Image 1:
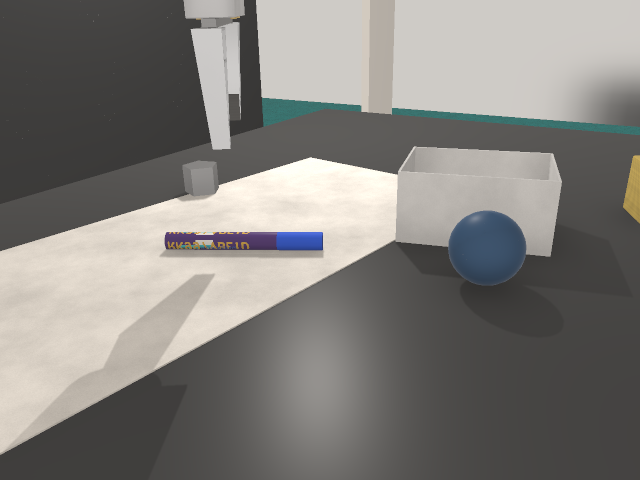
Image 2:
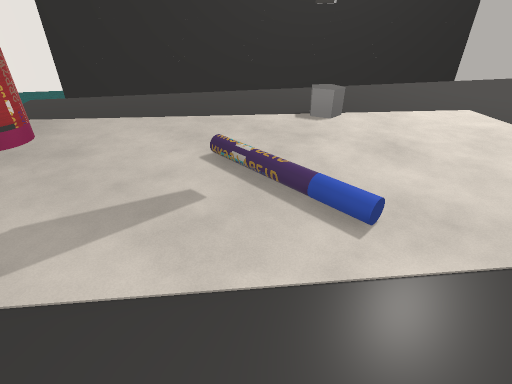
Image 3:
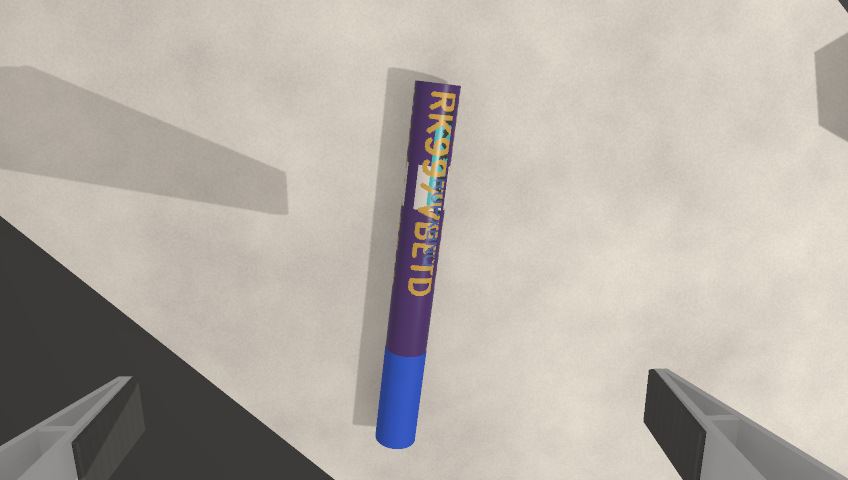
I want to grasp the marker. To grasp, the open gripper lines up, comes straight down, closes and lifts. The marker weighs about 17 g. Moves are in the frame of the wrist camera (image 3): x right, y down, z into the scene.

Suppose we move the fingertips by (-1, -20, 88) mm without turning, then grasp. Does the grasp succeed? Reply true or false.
false

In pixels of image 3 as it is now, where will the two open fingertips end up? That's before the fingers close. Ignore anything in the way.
(256, 281) and (552, 278)

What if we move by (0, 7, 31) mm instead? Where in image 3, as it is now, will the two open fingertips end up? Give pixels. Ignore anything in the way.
(197, 397) and (602, 390)

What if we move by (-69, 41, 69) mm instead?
(33, 469) and (360, 464)

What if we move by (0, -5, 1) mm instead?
(143, 376) and (644, 369)
